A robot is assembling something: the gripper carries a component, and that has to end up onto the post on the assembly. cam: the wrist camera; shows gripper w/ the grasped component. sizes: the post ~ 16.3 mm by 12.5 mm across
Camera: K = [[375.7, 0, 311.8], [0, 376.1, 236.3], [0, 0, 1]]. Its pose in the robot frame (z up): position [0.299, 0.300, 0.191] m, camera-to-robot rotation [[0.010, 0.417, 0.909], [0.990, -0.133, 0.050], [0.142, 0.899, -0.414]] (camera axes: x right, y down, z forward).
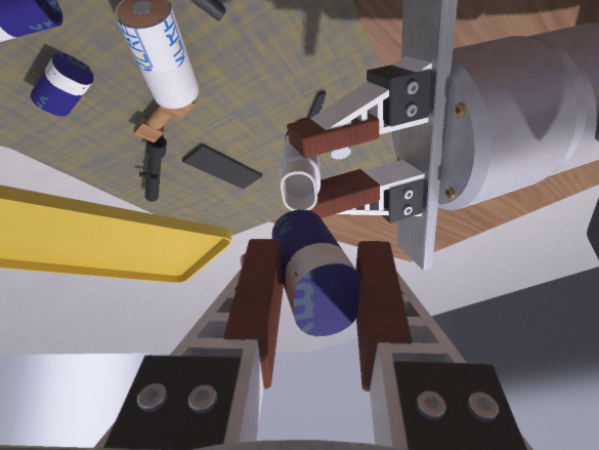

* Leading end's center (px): [298, 240]
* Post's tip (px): [299, 192]
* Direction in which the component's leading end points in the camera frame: [-0.25, -0.44, 0.86]
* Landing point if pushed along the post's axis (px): [301, 198]
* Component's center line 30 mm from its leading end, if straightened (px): [293, 314]
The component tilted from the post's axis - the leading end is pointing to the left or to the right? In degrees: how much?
Left, 14 degrees
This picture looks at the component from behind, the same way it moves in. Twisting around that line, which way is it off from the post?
Clockwise.
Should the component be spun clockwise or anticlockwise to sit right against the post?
anticlockwise
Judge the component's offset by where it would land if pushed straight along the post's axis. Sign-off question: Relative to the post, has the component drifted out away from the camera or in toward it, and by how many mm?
Out away from the camera, 2.3 mm
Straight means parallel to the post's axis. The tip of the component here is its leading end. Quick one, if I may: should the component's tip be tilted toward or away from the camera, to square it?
Toward
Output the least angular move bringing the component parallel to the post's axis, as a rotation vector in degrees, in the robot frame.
[13, 7, 9]
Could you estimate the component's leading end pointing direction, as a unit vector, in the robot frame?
[0.60, -0.15, -0.79]
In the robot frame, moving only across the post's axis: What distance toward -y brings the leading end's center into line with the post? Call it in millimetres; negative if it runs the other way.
0.6
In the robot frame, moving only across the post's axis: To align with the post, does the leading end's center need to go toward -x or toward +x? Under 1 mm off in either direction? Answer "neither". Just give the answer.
-x
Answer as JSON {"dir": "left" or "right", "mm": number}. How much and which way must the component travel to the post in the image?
{"dir": "left", "mm": 1.0}
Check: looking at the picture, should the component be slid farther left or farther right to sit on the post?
Farther left
